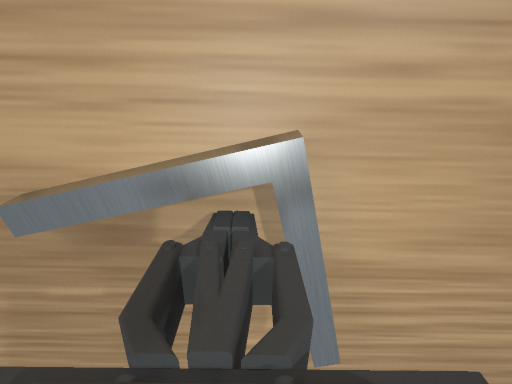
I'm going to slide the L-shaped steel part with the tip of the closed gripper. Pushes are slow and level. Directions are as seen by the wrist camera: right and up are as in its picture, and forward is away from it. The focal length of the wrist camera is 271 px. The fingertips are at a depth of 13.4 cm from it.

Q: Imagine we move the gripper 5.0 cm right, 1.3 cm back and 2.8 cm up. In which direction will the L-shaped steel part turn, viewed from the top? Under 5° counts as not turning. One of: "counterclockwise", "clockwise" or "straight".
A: straight

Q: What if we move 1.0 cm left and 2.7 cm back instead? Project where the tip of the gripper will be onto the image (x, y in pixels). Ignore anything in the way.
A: (203, 244)

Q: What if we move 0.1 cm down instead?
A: (234, 236)

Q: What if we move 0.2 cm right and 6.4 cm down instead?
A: (238, 363)

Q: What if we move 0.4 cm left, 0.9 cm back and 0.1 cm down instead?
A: (222, 238)
